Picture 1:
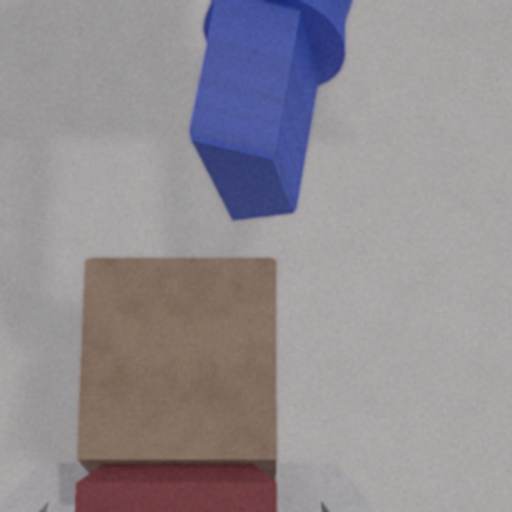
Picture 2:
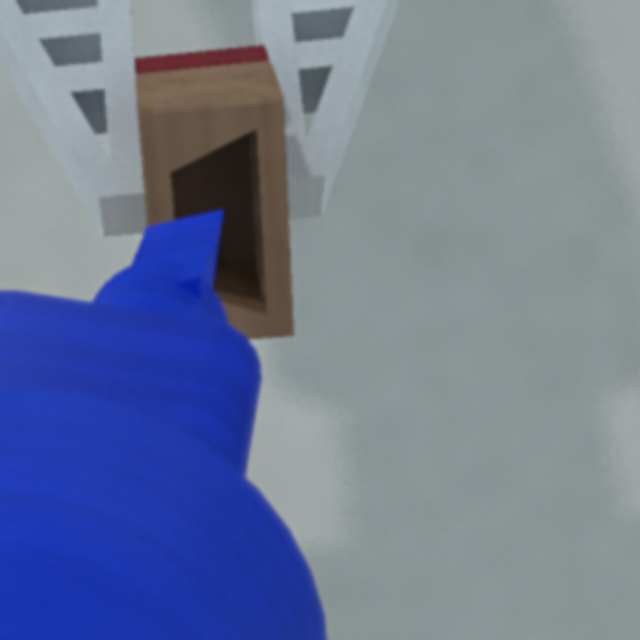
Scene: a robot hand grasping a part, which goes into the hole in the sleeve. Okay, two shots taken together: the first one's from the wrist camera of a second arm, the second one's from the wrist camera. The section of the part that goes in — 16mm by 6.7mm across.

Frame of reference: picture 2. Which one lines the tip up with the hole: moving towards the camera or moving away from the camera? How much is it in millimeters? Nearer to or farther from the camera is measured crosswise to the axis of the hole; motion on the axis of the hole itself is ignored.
Towards, 0.9 mm

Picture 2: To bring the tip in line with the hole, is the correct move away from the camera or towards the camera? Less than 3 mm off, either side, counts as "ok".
ok

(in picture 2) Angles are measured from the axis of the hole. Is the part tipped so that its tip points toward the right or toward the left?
Its tip points toward the right.

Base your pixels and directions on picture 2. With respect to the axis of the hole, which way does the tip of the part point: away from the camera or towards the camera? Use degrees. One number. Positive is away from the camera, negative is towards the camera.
-1

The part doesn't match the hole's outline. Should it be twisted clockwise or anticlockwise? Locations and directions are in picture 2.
anticlockwise

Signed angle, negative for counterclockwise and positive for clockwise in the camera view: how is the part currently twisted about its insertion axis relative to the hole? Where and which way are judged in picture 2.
11°
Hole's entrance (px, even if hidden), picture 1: x=191, y=307
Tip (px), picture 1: x=247, y=185
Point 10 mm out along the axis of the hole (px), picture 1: x=193, y=195
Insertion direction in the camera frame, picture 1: [0.00, 0.97, -0.24]
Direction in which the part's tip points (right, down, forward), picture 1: [-0.16, 0.95, -0.26]
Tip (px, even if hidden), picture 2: x=176, y=284
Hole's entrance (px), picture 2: x=218, y=228
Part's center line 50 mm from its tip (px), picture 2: x=83, y=558
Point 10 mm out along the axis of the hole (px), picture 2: x=224, y=261
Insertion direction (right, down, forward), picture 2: [0.00, -0.50, 0.87]
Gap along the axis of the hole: 11.5 mm
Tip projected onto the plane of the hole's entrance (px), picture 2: x=172, y=244
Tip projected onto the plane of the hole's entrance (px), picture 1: x=247, y=312
